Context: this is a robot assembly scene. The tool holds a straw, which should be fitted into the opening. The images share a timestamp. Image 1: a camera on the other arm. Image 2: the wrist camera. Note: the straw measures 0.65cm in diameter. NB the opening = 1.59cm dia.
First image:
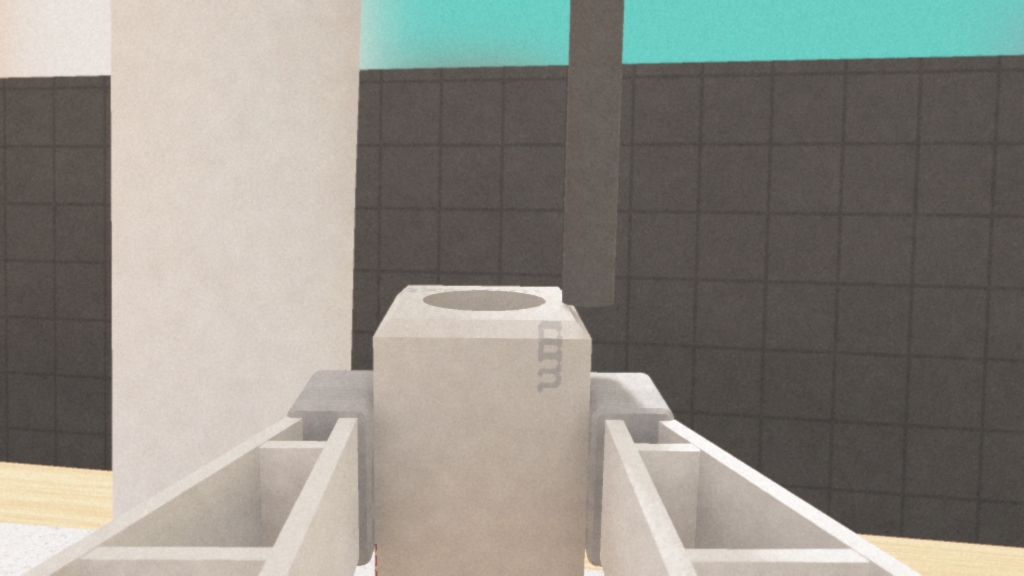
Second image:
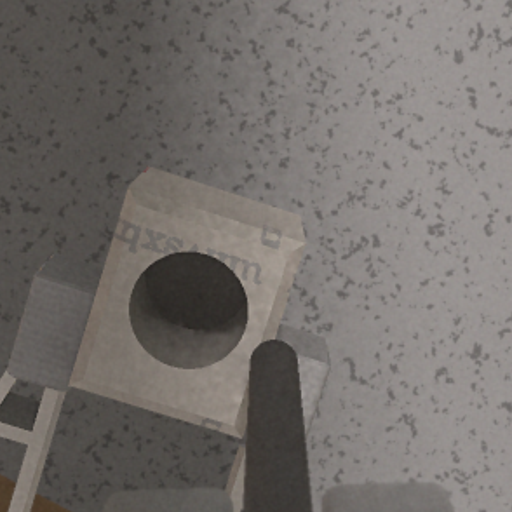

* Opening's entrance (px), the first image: [484, 299]
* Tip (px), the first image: [587, 302]
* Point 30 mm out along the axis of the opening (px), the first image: [487, 60]
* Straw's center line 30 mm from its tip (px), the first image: [595, 56]
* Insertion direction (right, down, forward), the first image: [-0.02, 0.99, 0.16]
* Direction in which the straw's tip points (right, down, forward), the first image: [-0.02, 0.99, 0.16]
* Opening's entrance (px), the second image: [188, 310]
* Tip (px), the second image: [273, 363]
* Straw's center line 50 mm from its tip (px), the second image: [276, 459]
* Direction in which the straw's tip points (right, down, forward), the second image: [-0.05, -0.20, 0.98]
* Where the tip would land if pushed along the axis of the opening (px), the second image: [273, 362]
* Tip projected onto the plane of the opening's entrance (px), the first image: [587, 305]
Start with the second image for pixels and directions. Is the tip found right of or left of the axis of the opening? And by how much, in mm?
Right, 11.3 mm
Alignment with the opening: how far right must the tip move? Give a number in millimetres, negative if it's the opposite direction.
-11.3
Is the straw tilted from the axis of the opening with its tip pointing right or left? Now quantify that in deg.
0°
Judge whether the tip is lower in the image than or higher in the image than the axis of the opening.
Lower
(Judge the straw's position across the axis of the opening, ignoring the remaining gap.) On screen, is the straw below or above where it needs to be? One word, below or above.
below
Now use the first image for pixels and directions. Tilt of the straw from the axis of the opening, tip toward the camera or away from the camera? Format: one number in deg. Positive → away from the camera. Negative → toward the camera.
0
